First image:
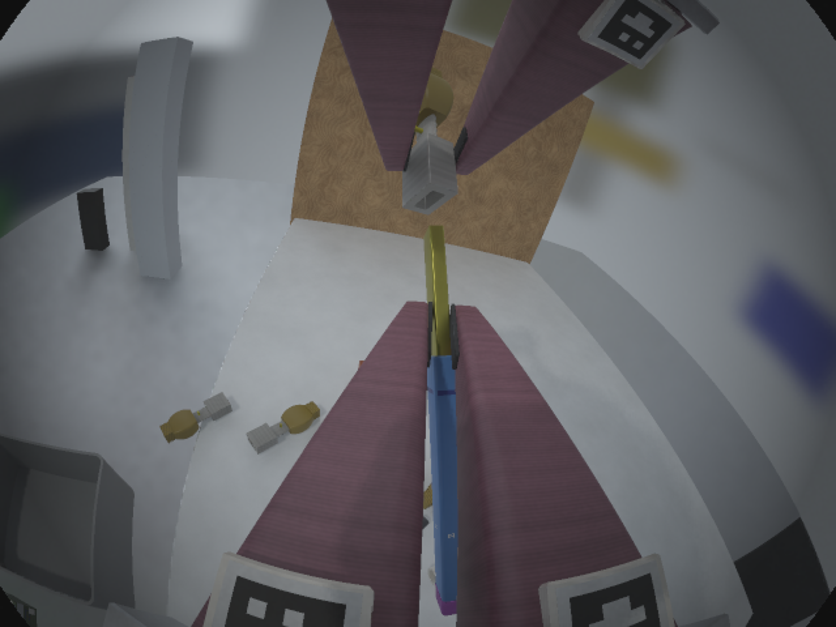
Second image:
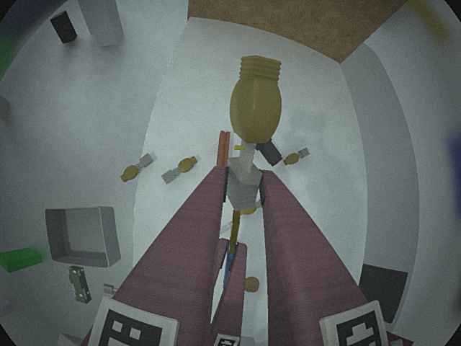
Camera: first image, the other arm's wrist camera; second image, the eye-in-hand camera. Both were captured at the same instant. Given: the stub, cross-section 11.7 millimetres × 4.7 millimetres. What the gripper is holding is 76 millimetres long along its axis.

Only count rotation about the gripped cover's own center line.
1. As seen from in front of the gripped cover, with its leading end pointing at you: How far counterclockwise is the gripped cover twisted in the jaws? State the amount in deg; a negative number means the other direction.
-22
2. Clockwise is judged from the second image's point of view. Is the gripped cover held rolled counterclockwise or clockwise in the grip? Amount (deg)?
22° counterclockwise
